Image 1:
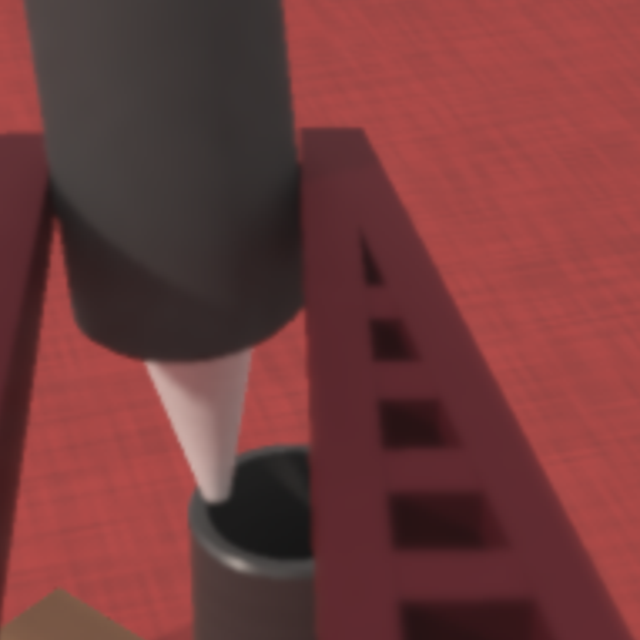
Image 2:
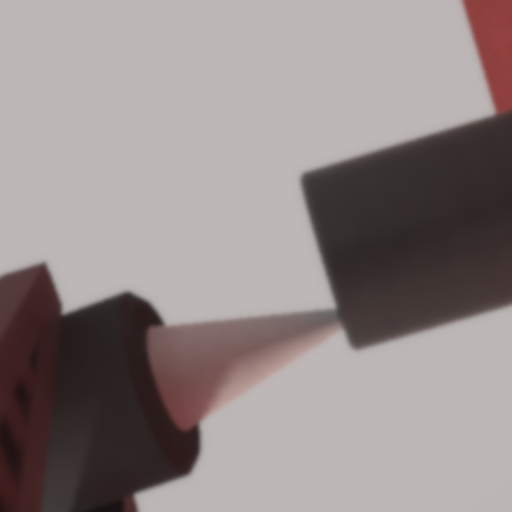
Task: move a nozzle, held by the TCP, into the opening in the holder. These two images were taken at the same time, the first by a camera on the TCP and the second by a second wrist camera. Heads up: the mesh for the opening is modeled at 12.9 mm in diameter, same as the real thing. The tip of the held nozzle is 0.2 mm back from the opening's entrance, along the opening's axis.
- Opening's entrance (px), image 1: (293, 504)
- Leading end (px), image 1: (216, 493)
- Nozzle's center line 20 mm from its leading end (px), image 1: (186, 259)
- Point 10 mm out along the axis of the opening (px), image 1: (291, 393)
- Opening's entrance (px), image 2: (325, 262)
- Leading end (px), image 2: (340, 318)
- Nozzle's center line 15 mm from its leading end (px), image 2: (179, 374)
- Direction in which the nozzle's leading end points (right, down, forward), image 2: [0.93, -0.34, -0.14]
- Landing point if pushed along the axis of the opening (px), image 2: (342, 317)
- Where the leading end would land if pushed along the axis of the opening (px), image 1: (216, 496)

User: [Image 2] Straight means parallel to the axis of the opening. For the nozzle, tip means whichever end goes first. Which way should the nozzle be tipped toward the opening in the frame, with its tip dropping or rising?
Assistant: dropping

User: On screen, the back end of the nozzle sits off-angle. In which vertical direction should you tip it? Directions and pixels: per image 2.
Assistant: Up

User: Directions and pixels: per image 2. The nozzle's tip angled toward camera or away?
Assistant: toward

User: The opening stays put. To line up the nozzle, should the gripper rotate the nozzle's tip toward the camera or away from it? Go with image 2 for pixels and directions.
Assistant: Rotate the tip 4° away from the camera.

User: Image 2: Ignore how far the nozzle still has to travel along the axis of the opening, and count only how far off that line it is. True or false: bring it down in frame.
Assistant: False

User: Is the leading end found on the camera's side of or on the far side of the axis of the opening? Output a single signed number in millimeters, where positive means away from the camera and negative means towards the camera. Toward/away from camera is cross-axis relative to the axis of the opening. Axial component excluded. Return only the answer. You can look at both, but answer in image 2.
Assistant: 3

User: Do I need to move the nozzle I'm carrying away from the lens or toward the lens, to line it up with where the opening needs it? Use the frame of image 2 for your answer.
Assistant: I need to move it toward the lens.
